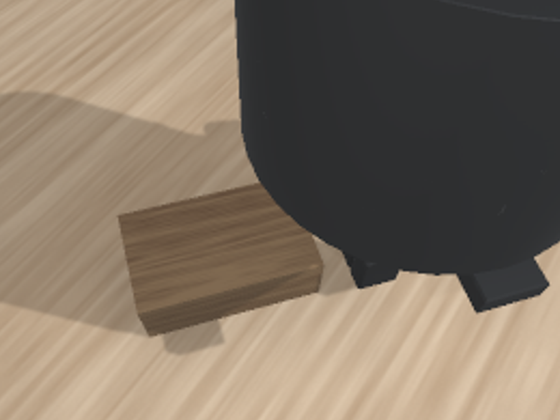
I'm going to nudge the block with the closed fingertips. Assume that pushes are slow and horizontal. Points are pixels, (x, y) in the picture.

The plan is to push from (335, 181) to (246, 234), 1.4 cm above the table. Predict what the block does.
It slides along with almost no turn.
